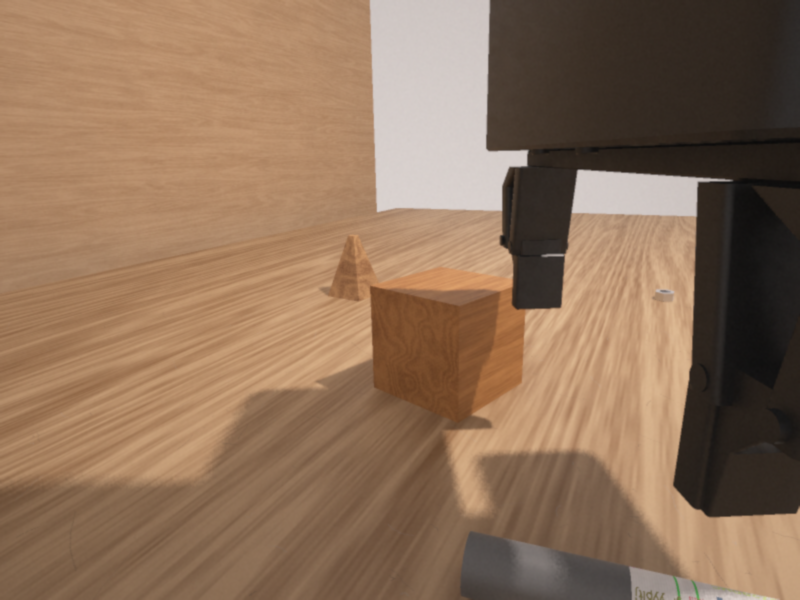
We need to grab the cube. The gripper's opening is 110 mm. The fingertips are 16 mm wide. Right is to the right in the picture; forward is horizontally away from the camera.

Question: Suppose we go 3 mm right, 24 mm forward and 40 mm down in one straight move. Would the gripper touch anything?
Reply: Yes
